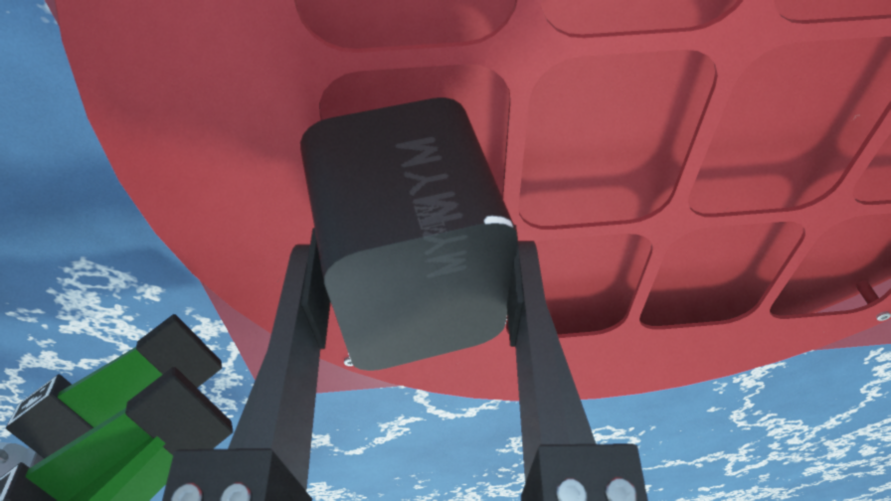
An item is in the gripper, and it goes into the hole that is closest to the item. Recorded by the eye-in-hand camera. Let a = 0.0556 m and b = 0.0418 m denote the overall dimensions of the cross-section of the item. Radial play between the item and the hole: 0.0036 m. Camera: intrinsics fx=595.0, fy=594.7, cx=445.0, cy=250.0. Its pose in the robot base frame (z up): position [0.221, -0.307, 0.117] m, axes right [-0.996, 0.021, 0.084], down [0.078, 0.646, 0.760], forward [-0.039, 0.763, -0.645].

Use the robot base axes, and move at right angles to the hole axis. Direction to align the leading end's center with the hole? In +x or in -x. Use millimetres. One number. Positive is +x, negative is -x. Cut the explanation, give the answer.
-8
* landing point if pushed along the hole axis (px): [391, 168]
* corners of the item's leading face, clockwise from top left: [292, 124], [467, 91], [464, 230], [333, 260]
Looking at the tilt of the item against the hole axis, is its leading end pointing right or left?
left
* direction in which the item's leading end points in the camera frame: [-0.26, -0.79, 0.56]
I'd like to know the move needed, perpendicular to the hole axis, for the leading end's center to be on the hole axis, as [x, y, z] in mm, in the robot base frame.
[-8.0, -0.4, 0.0]
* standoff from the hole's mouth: 7 mm
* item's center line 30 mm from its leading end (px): [418, 275]
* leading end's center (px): [392, 185]
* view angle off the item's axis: 48.8°
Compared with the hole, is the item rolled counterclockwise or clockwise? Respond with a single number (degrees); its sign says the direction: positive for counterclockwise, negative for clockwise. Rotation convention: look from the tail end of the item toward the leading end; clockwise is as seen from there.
0.5
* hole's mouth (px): [419, 165]
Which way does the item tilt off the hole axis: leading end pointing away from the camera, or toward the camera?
toward
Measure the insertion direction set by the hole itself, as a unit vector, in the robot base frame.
[0.00, 0.00, -1.00]
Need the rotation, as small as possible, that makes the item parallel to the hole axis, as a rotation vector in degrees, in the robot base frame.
[5, 10, 0]
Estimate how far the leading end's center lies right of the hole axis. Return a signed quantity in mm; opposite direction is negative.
-8
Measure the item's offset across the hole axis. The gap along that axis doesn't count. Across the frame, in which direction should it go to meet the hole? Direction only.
right
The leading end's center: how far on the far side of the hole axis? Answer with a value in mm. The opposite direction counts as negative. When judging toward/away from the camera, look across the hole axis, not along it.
1
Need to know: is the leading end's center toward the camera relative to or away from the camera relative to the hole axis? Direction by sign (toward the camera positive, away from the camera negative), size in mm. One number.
-1
